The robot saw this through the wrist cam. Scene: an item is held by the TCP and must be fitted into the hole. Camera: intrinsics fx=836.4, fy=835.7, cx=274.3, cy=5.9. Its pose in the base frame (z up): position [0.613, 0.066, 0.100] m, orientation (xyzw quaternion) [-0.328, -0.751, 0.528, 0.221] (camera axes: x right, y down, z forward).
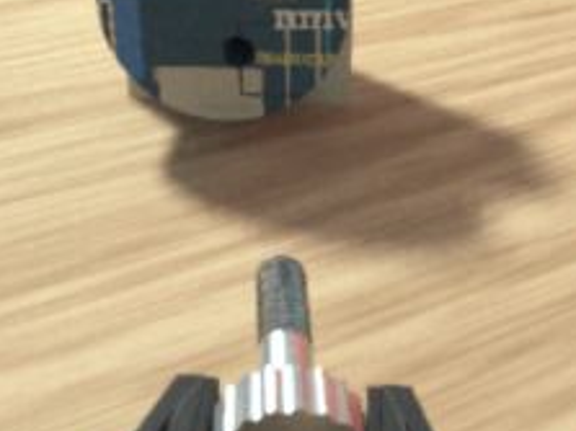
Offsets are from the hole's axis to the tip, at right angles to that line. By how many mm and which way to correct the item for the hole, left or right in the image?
17.5 mm left

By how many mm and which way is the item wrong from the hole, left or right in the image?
17.5 mm right

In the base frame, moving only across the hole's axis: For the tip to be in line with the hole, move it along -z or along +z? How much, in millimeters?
+z, 7.5 mm

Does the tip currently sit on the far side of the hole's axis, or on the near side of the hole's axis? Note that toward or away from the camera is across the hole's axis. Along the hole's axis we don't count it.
far side

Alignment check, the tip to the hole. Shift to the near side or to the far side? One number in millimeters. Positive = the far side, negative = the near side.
-3.6

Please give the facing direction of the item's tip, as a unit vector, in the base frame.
[-0.71, -0.70, 0.05]

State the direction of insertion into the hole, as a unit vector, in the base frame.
[-0.79, -0.61, 0.00]

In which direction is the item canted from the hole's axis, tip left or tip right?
left

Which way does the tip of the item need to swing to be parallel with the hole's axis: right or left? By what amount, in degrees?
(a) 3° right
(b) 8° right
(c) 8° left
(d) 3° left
b

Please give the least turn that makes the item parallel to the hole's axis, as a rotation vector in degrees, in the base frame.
[2, -2, -7]

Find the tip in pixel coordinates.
(281, 274)

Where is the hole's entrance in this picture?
(237, 52)

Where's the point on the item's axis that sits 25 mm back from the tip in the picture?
(287, 408)

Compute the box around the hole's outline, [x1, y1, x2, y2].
[219, 36, 255, 69]

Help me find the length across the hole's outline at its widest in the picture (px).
36 px

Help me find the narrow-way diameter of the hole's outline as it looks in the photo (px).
32 px

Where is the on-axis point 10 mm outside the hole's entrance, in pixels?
(231, 70)

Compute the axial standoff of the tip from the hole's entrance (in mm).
68.5 mm

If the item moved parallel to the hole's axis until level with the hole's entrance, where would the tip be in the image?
(307, 84)

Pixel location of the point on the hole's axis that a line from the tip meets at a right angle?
(176, 228)
